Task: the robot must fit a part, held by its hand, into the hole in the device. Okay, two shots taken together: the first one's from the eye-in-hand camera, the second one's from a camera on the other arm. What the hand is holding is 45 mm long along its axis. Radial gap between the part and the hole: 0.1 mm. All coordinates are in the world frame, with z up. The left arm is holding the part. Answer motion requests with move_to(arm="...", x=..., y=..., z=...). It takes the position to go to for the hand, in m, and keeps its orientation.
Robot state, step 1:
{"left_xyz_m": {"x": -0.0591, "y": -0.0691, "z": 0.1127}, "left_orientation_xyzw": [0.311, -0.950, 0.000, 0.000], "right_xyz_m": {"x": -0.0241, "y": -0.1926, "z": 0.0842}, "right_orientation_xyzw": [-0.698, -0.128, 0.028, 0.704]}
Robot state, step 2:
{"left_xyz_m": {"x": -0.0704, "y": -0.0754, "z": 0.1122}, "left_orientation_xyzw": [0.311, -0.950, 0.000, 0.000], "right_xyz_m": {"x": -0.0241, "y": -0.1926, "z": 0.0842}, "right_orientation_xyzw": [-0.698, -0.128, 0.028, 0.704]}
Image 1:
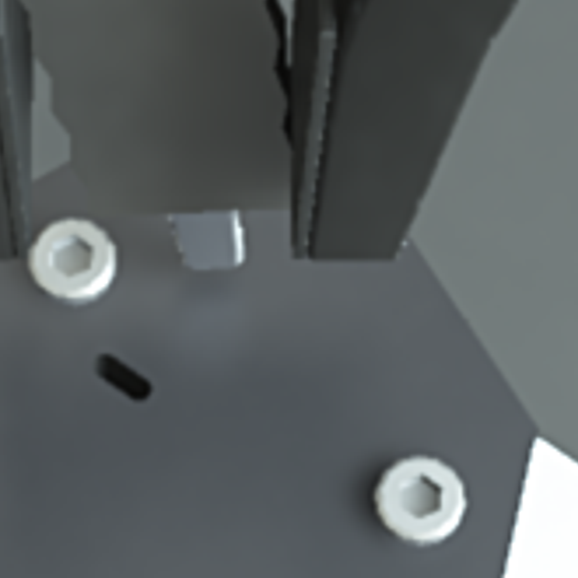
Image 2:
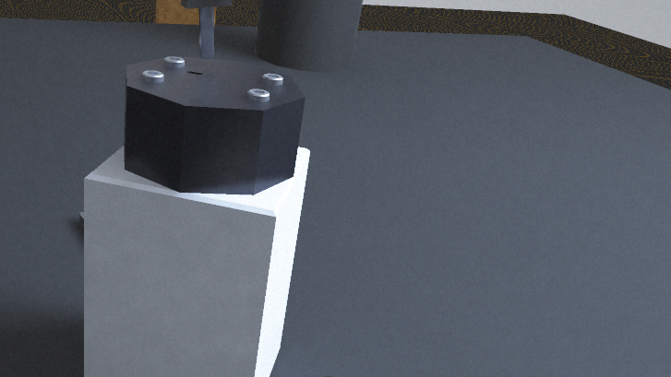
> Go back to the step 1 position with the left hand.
move_to(arm="left", x=-0.0591, y=-0.0691, z=0.1127)
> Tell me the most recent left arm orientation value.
[0.311, -0.950, 0.000, 0.000]
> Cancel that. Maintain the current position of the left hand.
move_to(arm="left", x=-0.0704, y=-0.0754, z=0.1122)
